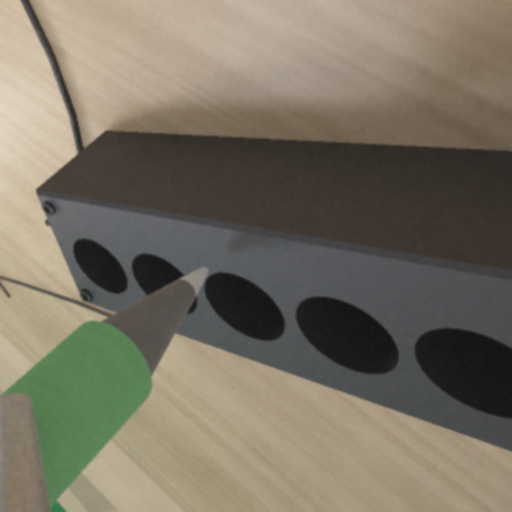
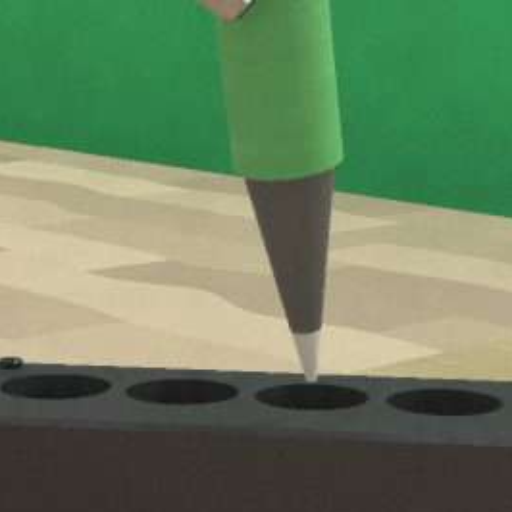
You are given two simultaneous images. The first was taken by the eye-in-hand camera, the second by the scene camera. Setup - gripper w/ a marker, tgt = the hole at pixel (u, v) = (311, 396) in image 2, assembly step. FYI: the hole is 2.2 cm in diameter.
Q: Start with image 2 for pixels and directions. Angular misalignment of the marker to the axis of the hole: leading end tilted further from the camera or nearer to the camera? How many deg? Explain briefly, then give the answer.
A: If it were straight, the marker would be seen about 77° from end-on
It's seen about 66° from end-on
Its rear end leans 77 - 66 = 11° nearer to the camera, so its leading end points further from the camera
Answer: 11° further
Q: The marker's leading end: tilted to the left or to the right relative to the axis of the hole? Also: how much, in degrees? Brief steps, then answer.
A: Leading end at [311, 380]
50 mm back along its center line: [282, 109]
If it were straight, that would be at [317, 97]
The difference has a component of 34.7 px to the left
At about 5.85 px/mm, that's 34.7 / 5.85 = 5.9 mm
Its rear end leans asin(5.9 / 50) = 7° that way, so its leading end points to the right
Answer: 7° right
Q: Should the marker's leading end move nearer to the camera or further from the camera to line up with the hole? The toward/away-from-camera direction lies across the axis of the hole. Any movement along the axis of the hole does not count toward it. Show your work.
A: Image 2: leading end at [311, 380], hole at [311, 396]
Image 1: leading end at [205, 270], hole at [242, 306]
Let g be the gap along the axis, d the offset away from image 2's camera, and s the offset to the right in image 2
s ≈ -0.1 mm
In image 2 it looks 3.0 mm out along the axis: 0.97 g + 0.23 d = 3.0
In image 1 it looks -11.5 mm across the axis (right is positive): 0.68 d - 0.74 s = -11.5
Solving: g = 7.1 mm, d = -17.0 mm
Answer: further
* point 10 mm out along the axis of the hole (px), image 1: [223, 332]
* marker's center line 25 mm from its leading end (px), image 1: [151, 322]
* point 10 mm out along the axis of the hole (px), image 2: [313, 345]
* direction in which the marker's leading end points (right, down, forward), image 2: [0.13, 0.87, 0.47]
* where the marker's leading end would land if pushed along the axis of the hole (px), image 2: [310, 418]
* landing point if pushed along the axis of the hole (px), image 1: [219, 252]
